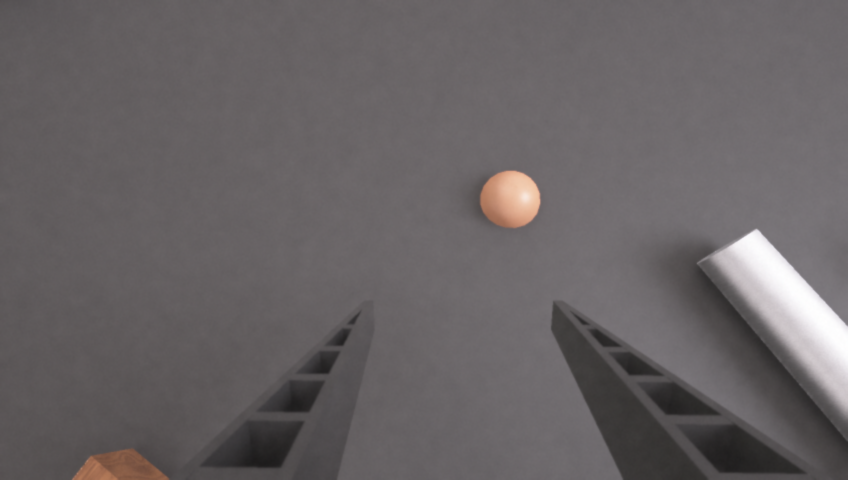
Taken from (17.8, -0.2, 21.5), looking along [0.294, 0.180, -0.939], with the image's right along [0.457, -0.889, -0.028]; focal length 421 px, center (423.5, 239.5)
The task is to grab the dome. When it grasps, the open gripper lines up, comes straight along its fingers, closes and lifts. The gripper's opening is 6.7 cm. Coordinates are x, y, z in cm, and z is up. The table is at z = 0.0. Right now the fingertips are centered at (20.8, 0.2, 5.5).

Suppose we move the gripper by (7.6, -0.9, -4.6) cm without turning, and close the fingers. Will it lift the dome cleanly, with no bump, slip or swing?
No

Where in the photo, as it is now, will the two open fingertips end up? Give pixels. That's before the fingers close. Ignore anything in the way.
(471, 210) and (599, 209)

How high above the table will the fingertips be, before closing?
1.0 cm

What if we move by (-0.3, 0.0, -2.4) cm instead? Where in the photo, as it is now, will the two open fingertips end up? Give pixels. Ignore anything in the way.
(379, 331) and (536, 331)

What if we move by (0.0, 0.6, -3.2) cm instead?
(372, 320) and (521, 321)

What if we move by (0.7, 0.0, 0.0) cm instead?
(383, 298) and (558, 298)

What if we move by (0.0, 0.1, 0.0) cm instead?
(371, 313) and (549, 314)

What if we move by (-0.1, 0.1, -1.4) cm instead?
(375, 321) and (539, 321)
